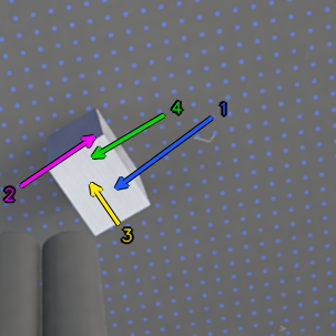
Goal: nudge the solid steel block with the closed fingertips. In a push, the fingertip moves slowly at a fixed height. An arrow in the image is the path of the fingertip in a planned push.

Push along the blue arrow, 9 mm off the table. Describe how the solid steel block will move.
It slides, and turns clockwise by about 60° (seen from above).
